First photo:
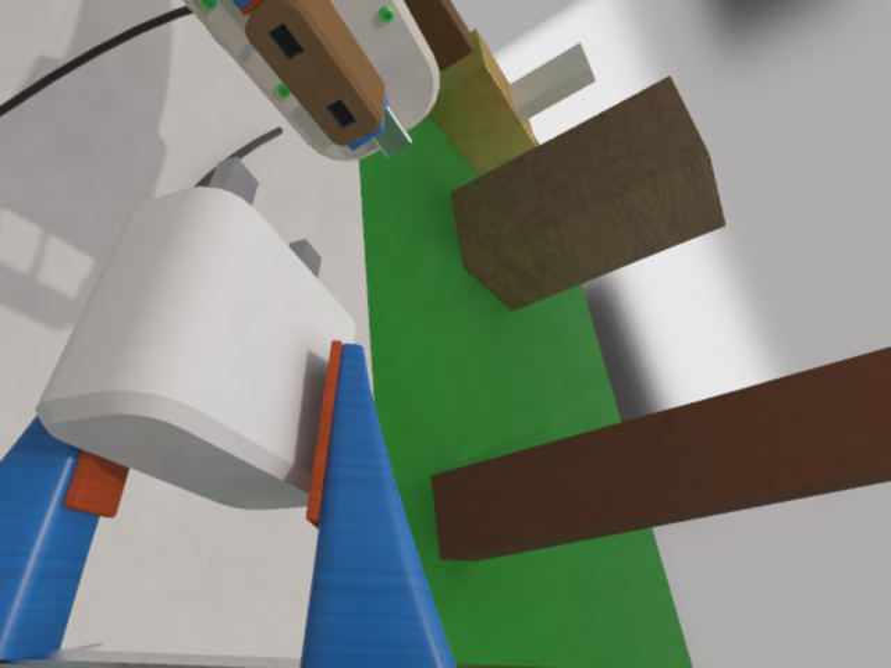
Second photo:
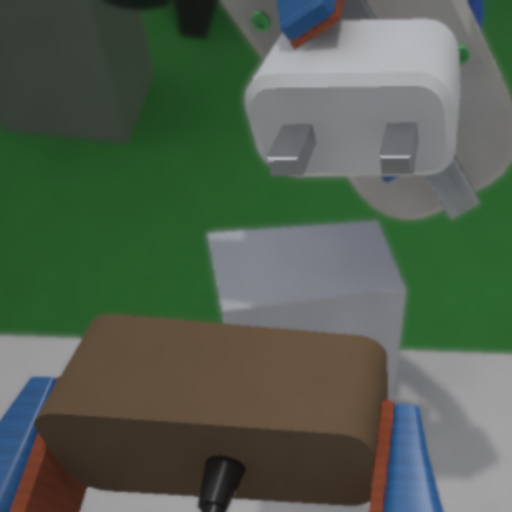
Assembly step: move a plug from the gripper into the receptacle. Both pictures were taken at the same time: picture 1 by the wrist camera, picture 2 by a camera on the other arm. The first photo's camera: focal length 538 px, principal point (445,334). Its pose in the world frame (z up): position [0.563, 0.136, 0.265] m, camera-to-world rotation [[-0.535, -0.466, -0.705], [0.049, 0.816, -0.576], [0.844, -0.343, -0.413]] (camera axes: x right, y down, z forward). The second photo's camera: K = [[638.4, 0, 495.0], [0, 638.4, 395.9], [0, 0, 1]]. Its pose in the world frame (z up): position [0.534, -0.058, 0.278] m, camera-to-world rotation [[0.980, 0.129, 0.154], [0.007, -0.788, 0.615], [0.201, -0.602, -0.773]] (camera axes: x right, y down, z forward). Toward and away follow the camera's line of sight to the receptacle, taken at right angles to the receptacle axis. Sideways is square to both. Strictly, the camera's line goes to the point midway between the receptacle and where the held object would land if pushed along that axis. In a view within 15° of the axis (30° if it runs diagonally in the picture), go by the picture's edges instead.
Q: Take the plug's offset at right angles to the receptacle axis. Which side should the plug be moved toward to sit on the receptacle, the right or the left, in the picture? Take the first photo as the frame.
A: right
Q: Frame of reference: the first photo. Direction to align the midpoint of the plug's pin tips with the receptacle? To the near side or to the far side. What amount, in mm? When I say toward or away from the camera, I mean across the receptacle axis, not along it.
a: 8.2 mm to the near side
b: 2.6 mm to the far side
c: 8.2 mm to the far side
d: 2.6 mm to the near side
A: b
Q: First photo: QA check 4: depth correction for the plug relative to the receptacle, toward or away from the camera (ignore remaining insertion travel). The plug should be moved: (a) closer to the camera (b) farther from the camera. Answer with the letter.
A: b
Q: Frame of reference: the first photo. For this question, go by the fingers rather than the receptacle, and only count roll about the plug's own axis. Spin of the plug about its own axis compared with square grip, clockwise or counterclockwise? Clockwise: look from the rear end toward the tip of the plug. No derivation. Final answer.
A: counterclockwise
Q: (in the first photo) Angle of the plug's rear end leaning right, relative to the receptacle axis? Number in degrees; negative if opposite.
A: -2
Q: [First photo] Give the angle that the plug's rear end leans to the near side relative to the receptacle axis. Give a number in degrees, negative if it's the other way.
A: -3
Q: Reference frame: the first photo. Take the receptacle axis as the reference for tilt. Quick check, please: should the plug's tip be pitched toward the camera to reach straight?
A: No
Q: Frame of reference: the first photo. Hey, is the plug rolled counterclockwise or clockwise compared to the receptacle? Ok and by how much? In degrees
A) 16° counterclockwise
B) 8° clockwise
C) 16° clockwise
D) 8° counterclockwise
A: B
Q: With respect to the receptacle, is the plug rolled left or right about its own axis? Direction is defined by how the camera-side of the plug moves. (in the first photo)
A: right
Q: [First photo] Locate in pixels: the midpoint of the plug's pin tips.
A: (275,212)
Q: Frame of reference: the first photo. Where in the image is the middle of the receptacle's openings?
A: (315,80)
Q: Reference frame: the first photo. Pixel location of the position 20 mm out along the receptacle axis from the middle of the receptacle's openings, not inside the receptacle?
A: (305,128)
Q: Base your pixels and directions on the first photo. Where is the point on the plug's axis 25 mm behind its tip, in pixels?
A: (246,318)
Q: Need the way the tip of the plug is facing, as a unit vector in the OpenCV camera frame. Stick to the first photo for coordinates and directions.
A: [0.03, -0.84, 0.54]
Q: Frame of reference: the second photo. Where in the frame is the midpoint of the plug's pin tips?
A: (340,166)
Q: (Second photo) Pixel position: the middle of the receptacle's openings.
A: (258,362)
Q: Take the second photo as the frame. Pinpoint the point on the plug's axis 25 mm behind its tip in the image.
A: (357,112)
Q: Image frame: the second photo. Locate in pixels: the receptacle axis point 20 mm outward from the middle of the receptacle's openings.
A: (287,273)
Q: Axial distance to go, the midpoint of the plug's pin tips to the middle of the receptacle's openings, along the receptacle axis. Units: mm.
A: 52.2 mm
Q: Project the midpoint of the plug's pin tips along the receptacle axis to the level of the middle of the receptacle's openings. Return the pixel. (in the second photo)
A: (283,363)
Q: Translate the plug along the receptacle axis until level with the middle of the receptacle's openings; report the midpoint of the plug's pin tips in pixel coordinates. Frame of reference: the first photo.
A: (307,68)
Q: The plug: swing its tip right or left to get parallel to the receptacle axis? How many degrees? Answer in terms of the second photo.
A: right, 1°
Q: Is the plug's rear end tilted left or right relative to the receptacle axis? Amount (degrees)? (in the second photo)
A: right, 1°
